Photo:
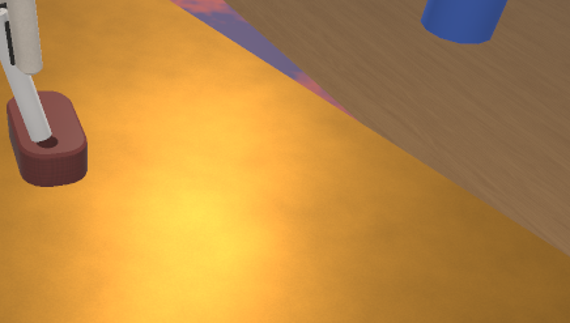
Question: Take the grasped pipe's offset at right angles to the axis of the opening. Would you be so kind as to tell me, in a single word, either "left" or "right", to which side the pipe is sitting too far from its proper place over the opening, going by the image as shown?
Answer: left
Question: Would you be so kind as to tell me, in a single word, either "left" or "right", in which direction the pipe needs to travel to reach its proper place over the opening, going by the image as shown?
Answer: right
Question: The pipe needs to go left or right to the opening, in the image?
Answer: Right
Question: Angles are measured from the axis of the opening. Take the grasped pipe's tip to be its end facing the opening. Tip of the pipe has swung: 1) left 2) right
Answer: 2
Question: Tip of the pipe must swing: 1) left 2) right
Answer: 1
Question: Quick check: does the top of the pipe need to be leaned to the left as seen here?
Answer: No.
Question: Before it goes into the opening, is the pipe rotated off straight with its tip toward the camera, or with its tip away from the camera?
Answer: It's rotated with its tip toward the camera.
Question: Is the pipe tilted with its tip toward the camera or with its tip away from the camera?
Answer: It's tilted 8° with its tip toward the camera.
